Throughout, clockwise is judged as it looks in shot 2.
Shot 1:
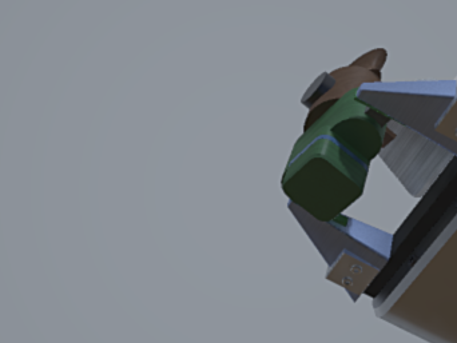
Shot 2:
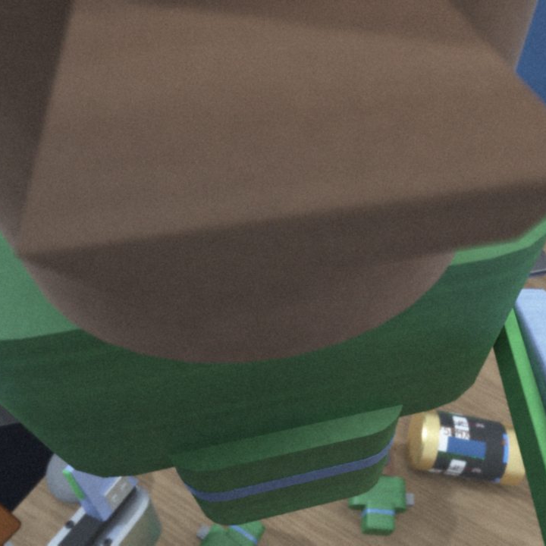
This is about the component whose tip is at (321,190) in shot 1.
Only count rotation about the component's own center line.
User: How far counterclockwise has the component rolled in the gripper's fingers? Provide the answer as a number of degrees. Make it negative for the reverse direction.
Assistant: 13

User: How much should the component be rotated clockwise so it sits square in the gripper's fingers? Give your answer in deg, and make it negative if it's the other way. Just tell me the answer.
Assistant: 13
